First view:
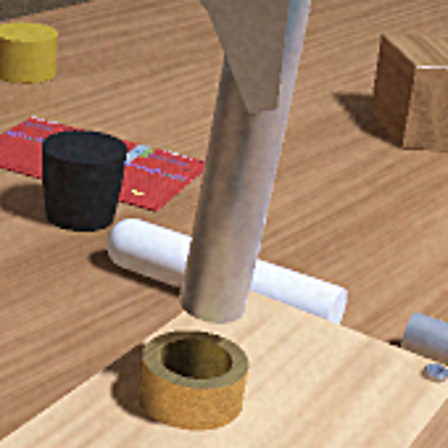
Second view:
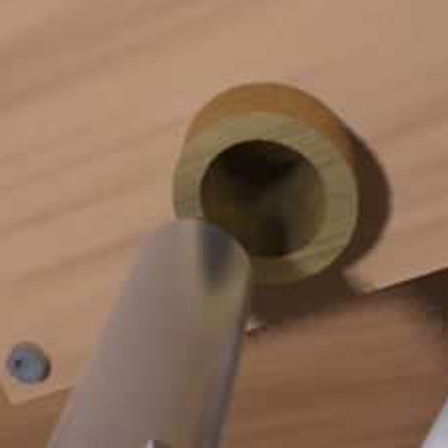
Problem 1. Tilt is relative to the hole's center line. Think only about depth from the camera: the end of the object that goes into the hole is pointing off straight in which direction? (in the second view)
Away from the camera

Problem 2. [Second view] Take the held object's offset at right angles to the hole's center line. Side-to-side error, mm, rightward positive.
-6.1 mm

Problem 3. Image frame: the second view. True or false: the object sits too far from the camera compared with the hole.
True

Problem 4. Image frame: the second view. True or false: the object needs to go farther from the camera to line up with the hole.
False

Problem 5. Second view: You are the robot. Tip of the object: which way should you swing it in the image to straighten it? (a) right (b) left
b
